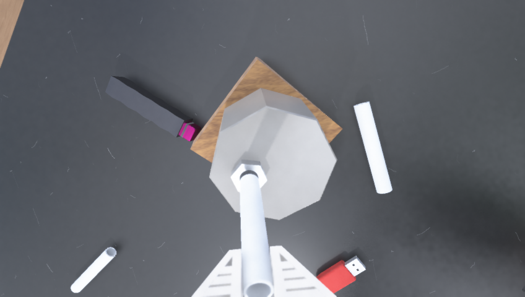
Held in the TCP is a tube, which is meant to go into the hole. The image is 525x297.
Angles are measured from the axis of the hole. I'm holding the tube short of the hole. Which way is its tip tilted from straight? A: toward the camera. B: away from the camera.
A
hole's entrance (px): [249, 178]
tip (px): [249, 182]
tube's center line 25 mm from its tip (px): [251, 210]
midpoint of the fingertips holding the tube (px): [256, 256]
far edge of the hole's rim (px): [249, 187]
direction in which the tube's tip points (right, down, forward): [-0.09, -0.44, 0.89]
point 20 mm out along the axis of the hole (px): [250, 197]
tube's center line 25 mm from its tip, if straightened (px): [251, 209]
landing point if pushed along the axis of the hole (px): [249, 176]
